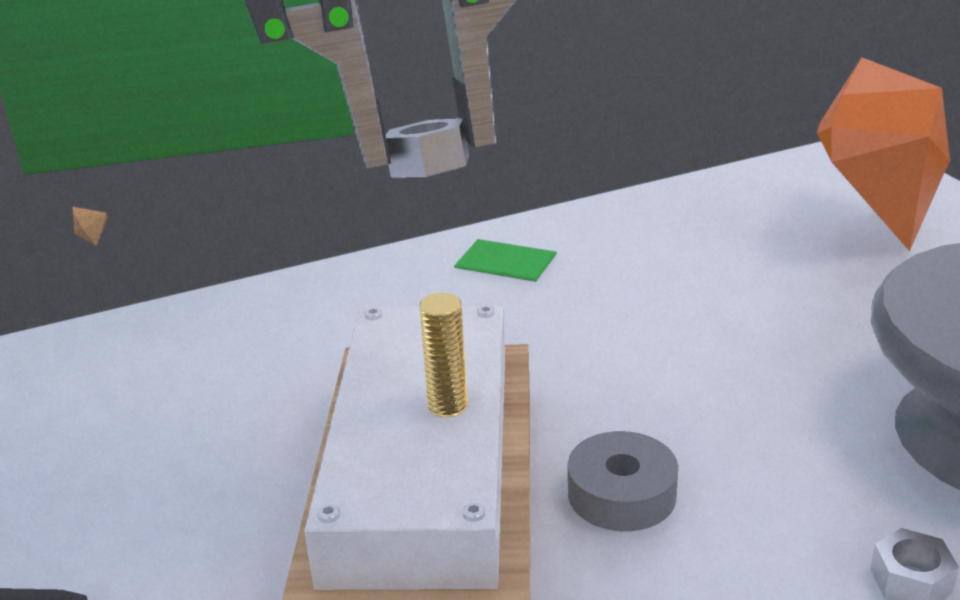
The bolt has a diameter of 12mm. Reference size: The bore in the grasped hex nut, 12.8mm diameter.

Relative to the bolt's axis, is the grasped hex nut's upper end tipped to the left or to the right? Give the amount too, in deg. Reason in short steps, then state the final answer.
Bottom at (430, 167)
10 mm back along its center line: (423, 128)
If it were straight, that would be at (428, 130)
The difference has a component of 4.2 px to the left
At about 3.97 px/mm, that's 4.2 / 3.97 = 1.1 mm
Its upper end leans asin(1.1 / 10) = 6° that way, so its bottom points to the right
So: Left, 6°

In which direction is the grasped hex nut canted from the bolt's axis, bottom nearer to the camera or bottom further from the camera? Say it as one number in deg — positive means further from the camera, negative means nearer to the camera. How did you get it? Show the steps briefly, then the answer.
If it were straight, the grasped hex nut would be seen about 66° from end-on
It's seen about 78° from end-on
Its upper end leans 78 - 66 = 12° further from the camera, so its bottom points nearer to the camera
So: -12

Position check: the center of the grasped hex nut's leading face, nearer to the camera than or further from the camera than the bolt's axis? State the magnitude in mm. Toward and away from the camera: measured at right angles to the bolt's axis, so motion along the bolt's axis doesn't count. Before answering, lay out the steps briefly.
Bottom at (430, 167), bolt at (440, 302)
Gap along the axis ≈ 40.3 mm
Pushed straight on, it lands at (440, 302)
Its miss has a component of 0.5 px further from the camera
Scale that way ≈ 1.87 px/mm
Offset = 0.5 / 1.87 = 0.3 mm
So: Further, 0.3 mm

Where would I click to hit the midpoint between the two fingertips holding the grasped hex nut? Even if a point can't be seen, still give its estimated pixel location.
(427, 149)

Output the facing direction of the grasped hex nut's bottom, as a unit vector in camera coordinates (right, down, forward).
[0.16, 0.93, 0.32]

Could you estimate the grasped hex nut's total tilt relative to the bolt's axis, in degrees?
14°
